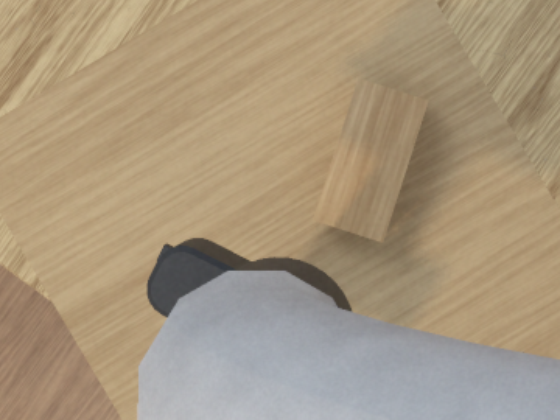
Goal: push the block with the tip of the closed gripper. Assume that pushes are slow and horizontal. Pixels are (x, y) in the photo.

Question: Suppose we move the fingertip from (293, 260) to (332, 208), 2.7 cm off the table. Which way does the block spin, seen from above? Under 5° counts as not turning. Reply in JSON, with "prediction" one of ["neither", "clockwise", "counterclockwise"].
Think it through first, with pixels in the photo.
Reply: In the photo, it goes mostly up.
The center of mass is at (371, 159).
The push's line passes through the center of mass.
Pushing up, through the center of mass, slides it with almost no turn.
Answer: {"prediction": "neither"}
